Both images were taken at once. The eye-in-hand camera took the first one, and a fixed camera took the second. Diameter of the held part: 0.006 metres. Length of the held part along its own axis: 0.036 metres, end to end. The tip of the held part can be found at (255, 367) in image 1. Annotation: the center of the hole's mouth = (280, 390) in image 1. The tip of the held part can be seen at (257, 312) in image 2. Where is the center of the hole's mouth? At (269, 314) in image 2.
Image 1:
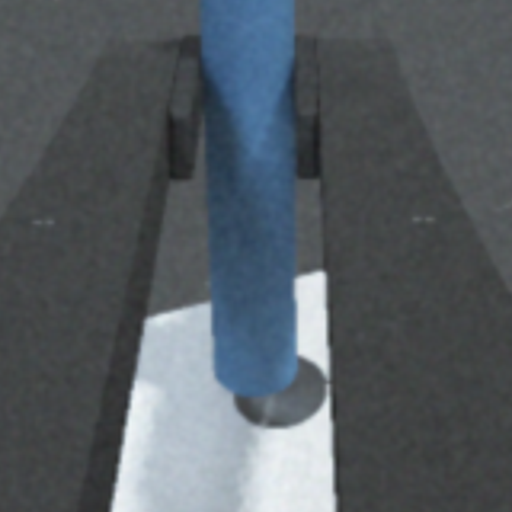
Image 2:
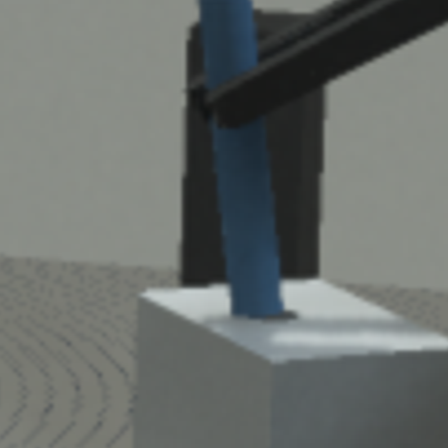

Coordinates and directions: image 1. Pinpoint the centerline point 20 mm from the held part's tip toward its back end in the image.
(250, 143)
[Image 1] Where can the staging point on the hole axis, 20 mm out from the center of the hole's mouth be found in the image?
(249, 194)
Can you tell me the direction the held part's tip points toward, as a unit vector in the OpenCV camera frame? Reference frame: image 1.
[0.00, 0.82, 0.57]
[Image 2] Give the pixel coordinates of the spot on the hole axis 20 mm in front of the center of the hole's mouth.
(276, 142)
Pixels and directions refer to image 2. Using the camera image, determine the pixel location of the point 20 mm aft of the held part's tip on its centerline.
(239, 138)
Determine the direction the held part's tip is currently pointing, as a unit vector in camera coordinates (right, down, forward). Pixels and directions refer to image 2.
[0.08, 0.98, 0.19]
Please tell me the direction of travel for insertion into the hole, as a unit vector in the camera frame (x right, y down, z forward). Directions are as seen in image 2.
[-0.06, 0.97, 0.24]
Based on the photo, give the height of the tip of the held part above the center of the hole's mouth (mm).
0.6
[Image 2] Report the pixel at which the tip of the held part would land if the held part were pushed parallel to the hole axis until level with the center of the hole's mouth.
(257, 317)
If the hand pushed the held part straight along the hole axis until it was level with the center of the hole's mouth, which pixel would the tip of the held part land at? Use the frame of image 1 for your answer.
(256, 372)
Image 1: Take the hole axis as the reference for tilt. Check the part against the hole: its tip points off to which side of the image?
Left
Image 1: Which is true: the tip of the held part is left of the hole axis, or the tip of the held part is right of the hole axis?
left
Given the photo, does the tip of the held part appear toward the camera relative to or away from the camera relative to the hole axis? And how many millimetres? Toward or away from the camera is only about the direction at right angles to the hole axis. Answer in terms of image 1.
2.0 mm away
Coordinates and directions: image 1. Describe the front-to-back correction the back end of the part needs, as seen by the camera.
Leaning toward the camera
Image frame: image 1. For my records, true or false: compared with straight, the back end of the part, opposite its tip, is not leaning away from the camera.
False
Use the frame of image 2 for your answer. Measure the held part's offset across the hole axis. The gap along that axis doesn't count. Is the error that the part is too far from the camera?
No
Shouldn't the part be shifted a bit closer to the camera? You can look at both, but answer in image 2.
No
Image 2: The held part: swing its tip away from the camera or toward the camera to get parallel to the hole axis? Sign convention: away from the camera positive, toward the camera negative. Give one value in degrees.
+3.7
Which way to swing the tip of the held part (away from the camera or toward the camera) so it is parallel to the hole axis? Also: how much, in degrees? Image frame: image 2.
3.7° away
